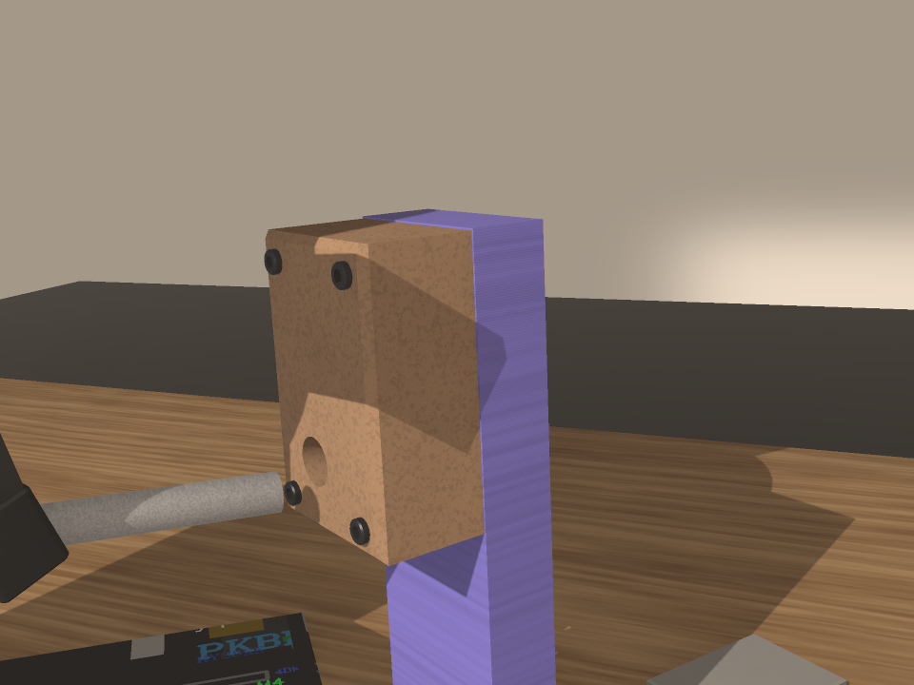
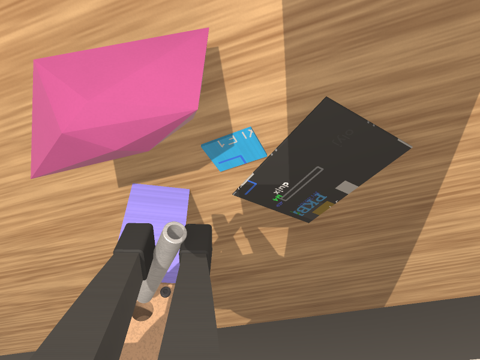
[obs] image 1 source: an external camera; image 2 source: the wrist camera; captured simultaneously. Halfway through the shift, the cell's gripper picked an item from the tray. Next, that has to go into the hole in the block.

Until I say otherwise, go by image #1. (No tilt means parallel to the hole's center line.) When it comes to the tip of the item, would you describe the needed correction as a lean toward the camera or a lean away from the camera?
Away

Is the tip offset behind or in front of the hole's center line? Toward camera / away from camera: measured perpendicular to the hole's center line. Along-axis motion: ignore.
Behind

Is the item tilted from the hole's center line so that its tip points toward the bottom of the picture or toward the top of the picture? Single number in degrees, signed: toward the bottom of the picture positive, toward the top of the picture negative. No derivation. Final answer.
7

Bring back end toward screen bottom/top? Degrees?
Toward screen bottom, 7°
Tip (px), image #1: (277, 491)
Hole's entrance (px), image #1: (314, 461)
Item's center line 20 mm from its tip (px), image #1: (168, 507)
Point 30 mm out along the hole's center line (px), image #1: (161, 501)
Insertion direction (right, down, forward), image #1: [0.81, -0.17, 0.57]
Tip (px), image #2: (144, 294)
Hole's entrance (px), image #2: (142, 310)
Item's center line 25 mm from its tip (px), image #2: (154, 273)
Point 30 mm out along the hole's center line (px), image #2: (139, 282)
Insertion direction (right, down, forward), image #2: [-0.18, 0.64, 0.75]
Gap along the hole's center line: 7.9 mm
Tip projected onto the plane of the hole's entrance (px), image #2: (144, 301)
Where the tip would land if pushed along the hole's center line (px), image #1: (315, 481)

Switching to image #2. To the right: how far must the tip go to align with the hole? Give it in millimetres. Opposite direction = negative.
-1.3

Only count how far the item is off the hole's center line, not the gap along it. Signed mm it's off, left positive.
-1.3 mm
